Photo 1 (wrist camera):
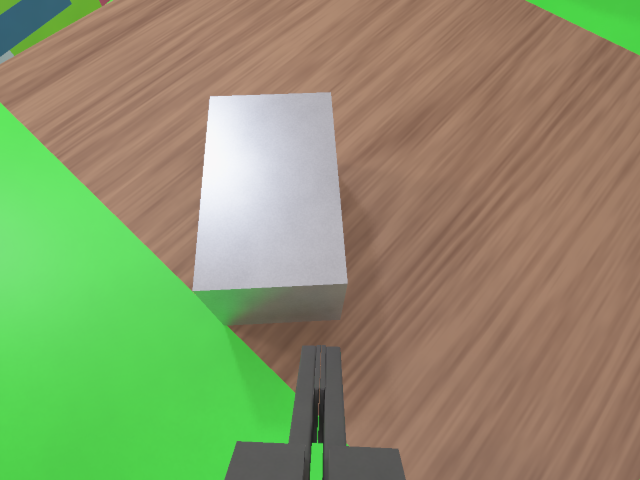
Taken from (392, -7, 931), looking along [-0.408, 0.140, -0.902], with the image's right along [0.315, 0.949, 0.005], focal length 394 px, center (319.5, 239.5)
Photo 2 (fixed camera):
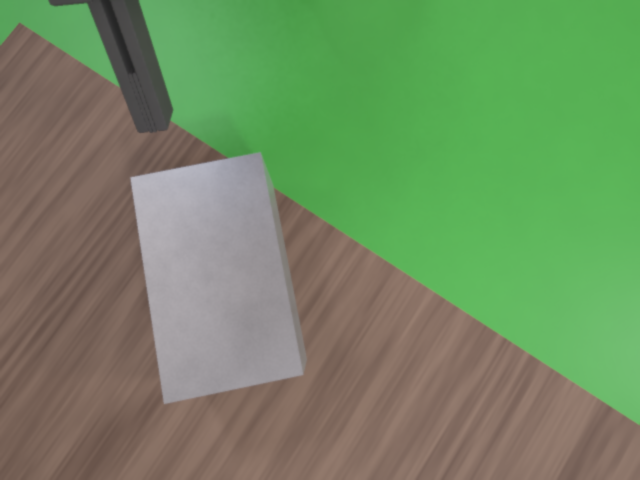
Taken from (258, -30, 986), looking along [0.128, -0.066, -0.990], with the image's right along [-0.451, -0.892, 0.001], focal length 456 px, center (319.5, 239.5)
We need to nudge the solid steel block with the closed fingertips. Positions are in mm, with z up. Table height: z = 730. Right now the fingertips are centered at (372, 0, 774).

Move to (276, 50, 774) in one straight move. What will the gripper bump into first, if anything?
The solid steel block
